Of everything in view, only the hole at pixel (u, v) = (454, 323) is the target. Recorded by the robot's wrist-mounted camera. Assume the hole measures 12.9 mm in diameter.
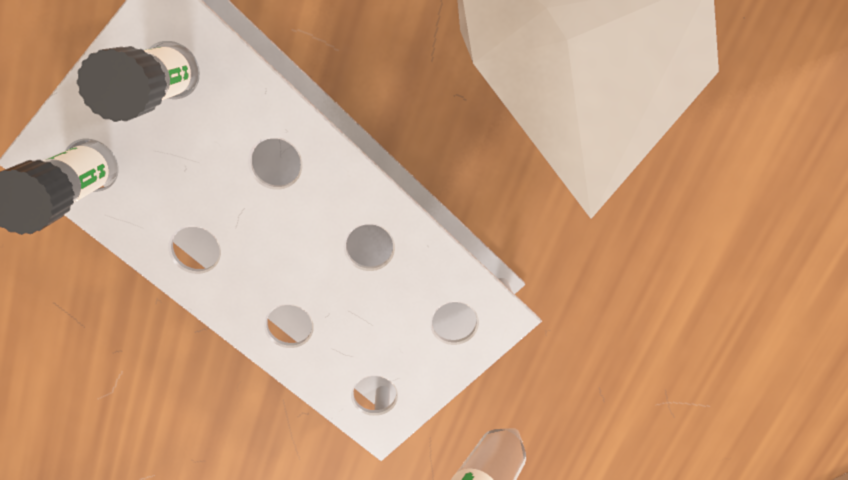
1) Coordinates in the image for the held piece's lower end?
(513, 433)
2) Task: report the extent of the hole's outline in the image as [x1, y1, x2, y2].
[432, 302, 476, 343]
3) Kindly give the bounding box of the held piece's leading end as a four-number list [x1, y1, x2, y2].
[508, 428, 519, 438]
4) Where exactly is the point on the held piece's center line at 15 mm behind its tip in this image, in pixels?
(496, 461)
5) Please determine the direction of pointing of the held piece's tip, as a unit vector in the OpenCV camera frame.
[0.39, -0.15, 0.91]
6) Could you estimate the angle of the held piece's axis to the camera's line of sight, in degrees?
29.7
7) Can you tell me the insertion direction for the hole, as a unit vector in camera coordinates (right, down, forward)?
[-0.03, -0.34, 0.94]
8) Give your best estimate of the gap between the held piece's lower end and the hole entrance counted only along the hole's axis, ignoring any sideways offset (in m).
0.033
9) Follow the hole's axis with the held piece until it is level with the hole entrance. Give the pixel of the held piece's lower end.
(495, 363)
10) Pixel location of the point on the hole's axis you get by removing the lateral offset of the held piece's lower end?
(465, 387)
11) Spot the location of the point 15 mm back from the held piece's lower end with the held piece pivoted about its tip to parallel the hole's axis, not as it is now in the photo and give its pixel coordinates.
(525, 475)
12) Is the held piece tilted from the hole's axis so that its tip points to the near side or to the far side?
far side
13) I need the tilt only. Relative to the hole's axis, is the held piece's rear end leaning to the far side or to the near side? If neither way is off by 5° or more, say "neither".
near side
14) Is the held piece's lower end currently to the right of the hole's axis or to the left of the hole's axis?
right
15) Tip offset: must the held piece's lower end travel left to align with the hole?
yes
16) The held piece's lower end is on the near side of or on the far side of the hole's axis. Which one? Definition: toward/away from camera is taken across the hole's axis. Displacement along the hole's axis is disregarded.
far side
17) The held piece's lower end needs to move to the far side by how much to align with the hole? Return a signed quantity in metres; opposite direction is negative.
-0.016
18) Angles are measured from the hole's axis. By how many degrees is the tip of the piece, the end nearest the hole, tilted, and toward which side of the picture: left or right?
22.3° to the right
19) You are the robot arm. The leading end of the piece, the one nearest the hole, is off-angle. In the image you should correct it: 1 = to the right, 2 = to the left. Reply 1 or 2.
2
